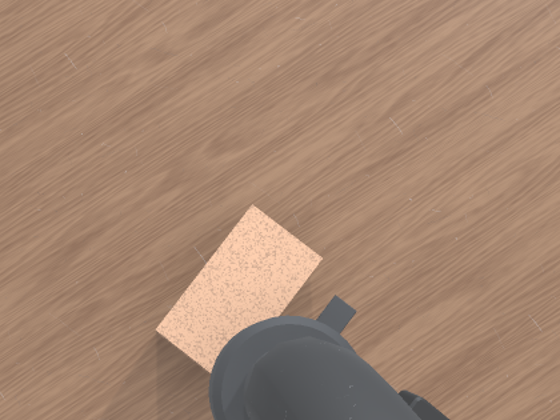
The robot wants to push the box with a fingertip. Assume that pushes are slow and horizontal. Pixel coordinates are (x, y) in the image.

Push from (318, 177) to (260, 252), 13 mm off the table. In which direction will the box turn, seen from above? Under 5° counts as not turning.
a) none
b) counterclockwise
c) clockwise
a
